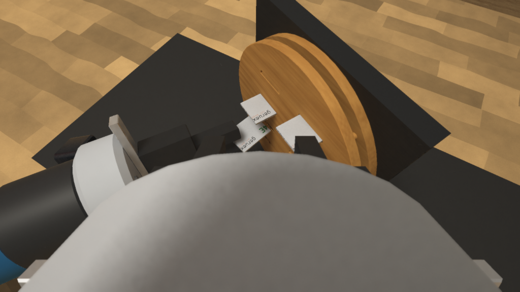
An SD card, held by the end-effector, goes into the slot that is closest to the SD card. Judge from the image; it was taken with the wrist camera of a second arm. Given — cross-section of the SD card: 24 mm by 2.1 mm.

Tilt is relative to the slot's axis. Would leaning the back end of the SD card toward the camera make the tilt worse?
Yes
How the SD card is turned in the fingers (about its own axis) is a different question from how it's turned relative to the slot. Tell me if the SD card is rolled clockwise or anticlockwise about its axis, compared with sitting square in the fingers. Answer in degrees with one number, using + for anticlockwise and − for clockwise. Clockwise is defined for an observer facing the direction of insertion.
-28
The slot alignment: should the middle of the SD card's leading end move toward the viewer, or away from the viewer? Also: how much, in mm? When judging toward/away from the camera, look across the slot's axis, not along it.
Hard to tell from this view: probably between 6 mm toward and 6 mm away. A closer look or another angle would help.
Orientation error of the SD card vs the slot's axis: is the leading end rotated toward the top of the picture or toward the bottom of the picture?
Up
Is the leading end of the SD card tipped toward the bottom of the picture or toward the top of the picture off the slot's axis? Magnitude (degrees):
Up, 10 degrees
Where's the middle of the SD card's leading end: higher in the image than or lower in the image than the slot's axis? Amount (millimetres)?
Higher, 2 mm
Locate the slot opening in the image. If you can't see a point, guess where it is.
x=266, y=122
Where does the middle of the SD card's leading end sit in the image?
x=261, y=122
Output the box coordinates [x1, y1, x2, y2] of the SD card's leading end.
[252, 113, 270, 131]
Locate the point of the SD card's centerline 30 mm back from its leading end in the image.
x=236, y=142
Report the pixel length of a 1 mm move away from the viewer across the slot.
0.4
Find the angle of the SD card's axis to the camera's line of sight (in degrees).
65 degrees
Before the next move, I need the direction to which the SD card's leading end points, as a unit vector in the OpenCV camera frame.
[0.71, -0.60, 0.37]
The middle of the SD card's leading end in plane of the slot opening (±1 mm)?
No
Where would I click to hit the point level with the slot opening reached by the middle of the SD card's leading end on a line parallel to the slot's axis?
x=266, y=119
